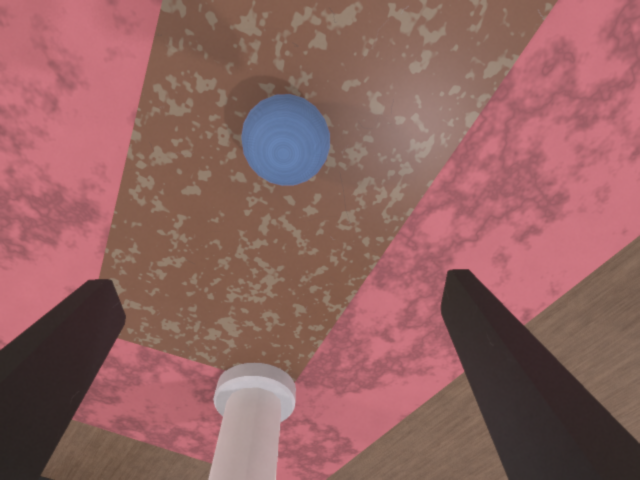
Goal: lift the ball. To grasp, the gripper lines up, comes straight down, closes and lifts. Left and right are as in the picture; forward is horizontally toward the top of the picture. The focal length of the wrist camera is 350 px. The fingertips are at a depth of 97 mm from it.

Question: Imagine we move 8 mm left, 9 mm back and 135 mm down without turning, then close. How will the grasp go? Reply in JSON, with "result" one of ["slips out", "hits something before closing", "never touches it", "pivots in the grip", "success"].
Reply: {"result": "slips out"}

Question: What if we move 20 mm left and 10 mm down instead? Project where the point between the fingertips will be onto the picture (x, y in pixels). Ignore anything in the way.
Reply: (217, 273)

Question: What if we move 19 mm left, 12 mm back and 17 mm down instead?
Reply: (230, 290)

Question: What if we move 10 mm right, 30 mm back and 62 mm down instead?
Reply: (315, 260)

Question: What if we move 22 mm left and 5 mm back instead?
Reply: (205, 307)
